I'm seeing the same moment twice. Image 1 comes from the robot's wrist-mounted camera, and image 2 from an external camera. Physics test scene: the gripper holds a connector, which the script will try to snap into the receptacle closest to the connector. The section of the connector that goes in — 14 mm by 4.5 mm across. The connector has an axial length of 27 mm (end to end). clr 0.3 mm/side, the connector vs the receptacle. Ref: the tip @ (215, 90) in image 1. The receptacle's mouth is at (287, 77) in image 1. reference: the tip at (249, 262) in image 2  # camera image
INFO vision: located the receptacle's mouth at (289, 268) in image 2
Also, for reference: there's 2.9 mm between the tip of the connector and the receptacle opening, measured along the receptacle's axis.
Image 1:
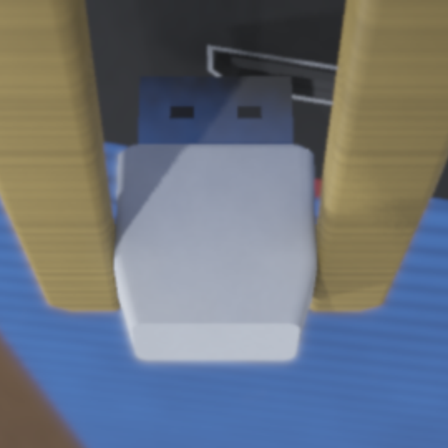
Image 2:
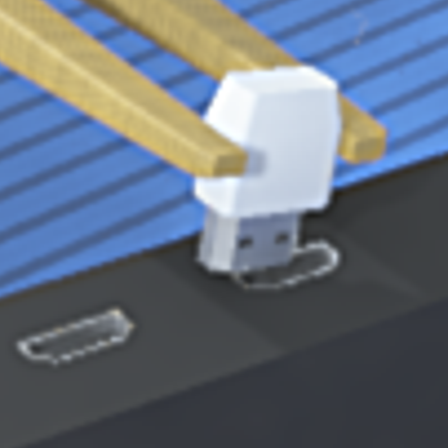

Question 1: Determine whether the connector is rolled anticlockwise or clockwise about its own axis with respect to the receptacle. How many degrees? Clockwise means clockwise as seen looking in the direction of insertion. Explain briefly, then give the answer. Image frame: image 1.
Across its tip, its midline runs from (141, 90) to (289, 90)
Matched to the receptacle, that would run from (141, 90) to (289, 90)
So it's rolled about 0°
Final answer: 0°
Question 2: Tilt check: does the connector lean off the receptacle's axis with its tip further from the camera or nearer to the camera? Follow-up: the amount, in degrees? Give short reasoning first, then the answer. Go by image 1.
If it were straight, the connector would be seen about 56° from end-on
It's seen about 51° from end-on
Its tail end leans 56 - 51 = 5° nearer to the camera, so its tip points further from the camera
Final answer: 5° further
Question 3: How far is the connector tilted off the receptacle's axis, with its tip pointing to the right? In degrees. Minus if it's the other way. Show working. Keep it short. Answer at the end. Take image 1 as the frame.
Tip at (215, 90)
20 mm back along its center line: (215, 276)
If it were straight, that would be at (172, 279)
The difference has a component of 41.3 px to the right
At about 11.23 px/mm, that's 41.3 / 11.23 = 3.7 mm
Its tail end leans asin(3.7 / 20) = 11° that way, so its tip points to the left
Final answer: -11
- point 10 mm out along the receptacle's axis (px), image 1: (268, 169)
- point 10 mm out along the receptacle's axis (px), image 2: (292, 206)
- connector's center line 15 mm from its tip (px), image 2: (267, 160)
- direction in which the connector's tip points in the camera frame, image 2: [-0.14, 0.93, 0.35]
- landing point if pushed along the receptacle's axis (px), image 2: (248, 280)
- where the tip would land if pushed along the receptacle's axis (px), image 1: (221, 64)
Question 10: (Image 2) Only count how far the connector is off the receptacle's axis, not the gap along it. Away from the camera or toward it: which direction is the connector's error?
Toward the camera.
